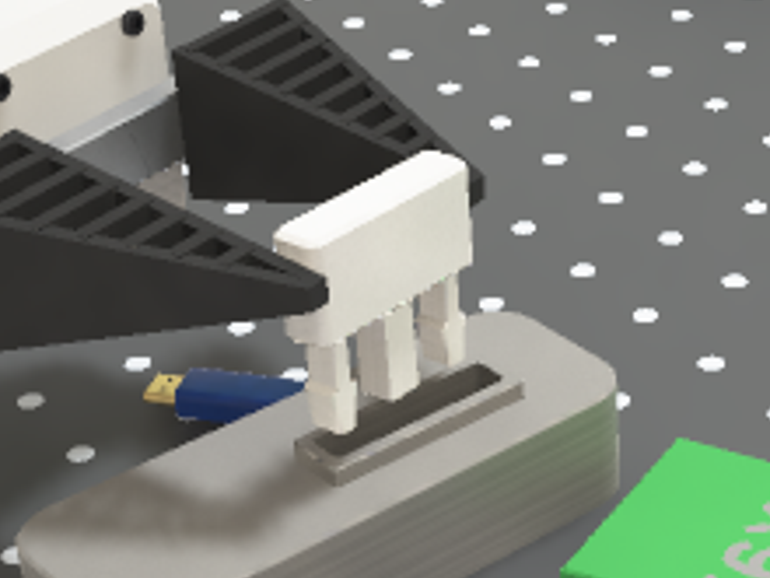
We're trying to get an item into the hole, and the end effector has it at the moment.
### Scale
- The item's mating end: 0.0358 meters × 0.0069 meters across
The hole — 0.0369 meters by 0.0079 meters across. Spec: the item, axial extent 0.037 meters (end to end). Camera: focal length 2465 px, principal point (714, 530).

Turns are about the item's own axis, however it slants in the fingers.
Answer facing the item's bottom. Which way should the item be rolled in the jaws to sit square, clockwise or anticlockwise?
Clockwise
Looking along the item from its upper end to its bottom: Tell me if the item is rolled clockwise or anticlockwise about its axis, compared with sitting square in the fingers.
Clockwise
